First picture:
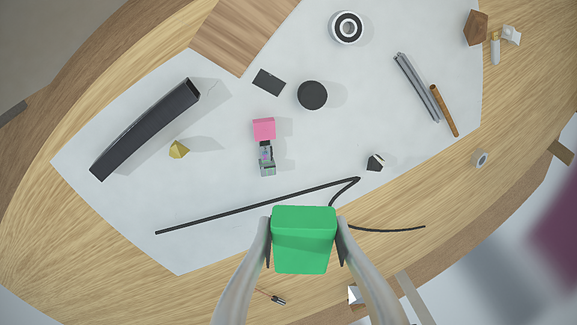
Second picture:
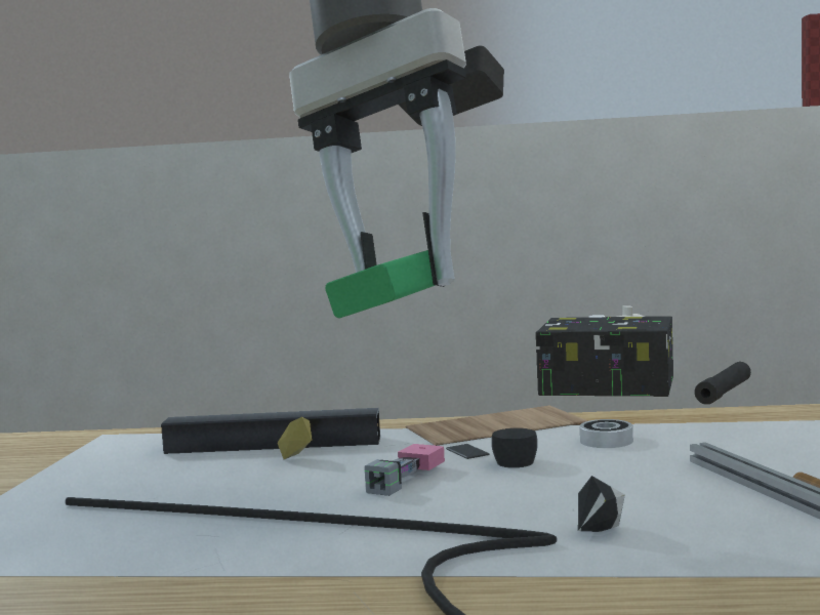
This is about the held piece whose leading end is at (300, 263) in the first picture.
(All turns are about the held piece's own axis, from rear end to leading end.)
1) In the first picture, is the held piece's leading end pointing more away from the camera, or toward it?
Away
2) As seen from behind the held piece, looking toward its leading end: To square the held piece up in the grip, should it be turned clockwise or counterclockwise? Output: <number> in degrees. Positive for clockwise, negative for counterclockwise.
-3
